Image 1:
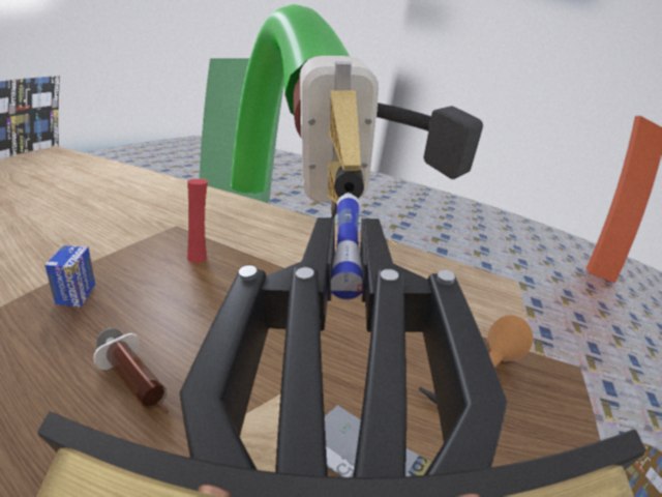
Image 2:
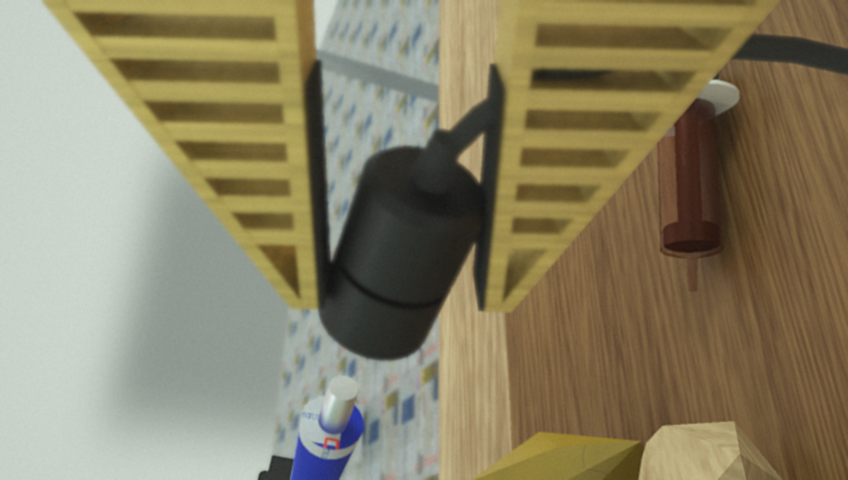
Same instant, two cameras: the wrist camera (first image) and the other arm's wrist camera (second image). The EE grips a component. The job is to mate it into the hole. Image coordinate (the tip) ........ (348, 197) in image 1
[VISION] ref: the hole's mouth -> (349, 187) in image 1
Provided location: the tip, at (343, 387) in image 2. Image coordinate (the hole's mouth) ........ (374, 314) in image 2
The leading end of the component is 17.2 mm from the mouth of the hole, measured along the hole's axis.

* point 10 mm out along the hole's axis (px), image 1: (349, 193)
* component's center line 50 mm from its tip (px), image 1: (347, 251)
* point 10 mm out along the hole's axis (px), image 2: (355, 359)
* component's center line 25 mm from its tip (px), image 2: (316, 473)
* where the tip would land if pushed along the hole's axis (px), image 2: (374, 313)
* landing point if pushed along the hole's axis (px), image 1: (348, 187)
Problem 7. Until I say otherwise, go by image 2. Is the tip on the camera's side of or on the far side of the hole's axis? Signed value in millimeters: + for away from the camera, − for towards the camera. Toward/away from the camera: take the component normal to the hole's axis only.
0
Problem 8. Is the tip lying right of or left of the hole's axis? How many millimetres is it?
0 mm
